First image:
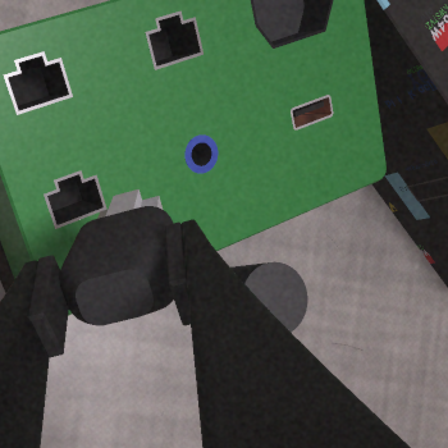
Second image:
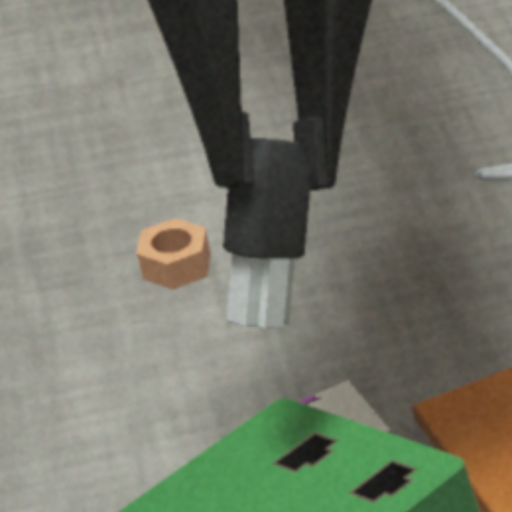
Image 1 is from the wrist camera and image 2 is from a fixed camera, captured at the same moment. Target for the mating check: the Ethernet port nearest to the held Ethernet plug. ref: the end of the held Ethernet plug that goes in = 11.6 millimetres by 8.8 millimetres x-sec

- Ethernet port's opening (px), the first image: [75, 201]
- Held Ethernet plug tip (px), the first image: [134, 219]
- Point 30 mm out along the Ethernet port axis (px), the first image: [126, 219]
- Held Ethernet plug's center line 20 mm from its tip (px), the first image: [125, 253]
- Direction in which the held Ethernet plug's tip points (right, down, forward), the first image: [0.05, -0.40, 0.92]
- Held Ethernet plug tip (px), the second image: [257, 323]
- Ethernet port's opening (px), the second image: [305, 452]
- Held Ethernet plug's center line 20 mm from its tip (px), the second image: [265, 230]
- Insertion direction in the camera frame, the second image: [0.21, 0.79, 0.57]
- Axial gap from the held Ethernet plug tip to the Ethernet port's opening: 34.4 mm
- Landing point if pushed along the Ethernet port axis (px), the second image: [307, 452]
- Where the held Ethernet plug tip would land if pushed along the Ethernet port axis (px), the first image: [75, 198]

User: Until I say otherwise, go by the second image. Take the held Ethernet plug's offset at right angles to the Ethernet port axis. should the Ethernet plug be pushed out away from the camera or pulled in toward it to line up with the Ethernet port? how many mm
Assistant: pushed out away from the camera, 0.6 mm

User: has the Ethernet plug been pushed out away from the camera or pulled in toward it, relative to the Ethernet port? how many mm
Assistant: pulled in toward the camera, 0.6 mm

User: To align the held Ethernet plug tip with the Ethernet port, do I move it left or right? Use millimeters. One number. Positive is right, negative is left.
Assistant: -0.4

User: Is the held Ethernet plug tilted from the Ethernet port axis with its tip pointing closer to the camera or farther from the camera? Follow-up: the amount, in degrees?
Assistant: 15 degrees closer

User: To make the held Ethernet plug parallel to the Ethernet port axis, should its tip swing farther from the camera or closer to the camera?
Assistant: Farther

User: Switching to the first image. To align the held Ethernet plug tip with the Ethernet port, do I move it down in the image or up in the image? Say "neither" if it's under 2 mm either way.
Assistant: neither
